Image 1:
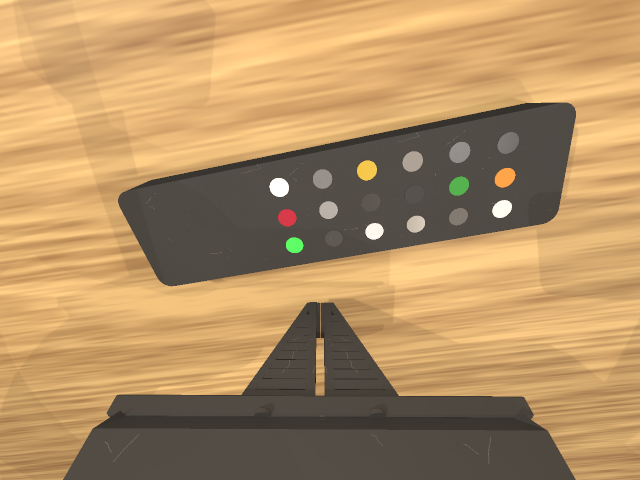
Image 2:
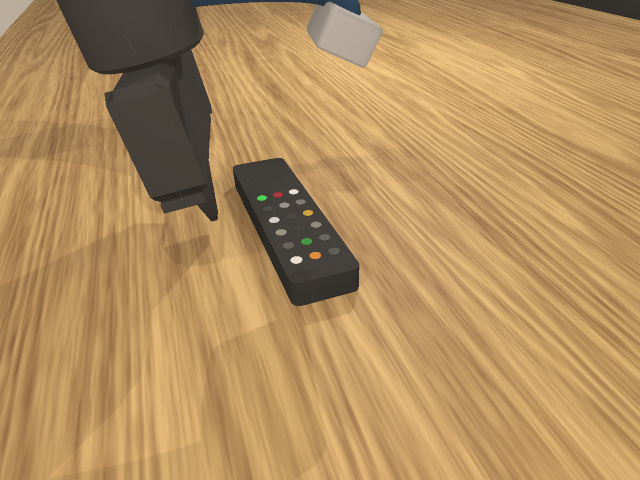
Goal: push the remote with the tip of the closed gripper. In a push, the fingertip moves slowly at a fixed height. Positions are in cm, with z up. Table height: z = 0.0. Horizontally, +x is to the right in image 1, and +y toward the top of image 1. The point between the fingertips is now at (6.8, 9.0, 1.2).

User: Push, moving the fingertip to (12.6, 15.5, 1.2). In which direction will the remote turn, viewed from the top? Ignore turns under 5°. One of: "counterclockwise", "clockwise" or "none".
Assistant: counterclockwise

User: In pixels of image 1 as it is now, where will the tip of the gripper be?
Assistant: (477, 164)

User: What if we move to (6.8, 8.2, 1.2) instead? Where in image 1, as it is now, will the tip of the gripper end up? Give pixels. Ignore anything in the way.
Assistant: (320, 319)

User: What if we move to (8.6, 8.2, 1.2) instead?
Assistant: (357, 318)

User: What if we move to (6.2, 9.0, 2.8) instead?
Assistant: (305, 329)
